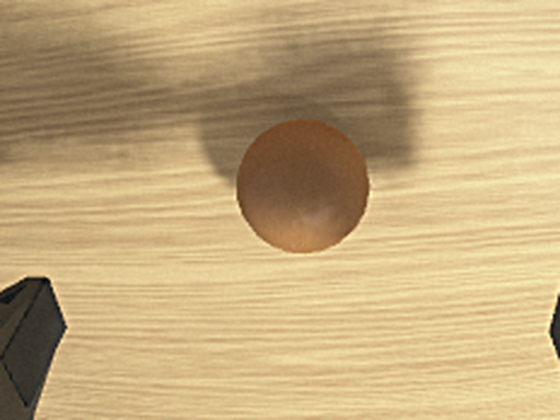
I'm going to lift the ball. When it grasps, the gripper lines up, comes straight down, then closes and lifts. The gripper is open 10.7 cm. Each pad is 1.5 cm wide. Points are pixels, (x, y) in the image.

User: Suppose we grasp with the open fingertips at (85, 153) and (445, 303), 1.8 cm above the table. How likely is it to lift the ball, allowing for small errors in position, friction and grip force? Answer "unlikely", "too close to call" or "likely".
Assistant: too close to call
